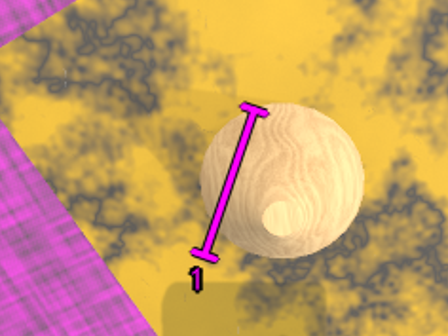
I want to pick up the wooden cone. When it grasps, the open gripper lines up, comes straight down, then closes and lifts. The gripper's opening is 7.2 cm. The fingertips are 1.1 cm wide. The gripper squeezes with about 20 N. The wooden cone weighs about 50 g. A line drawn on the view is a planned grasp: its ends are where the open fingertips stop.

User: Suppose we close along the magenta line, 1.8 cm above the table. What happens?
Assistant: It slips out as the fingers close.
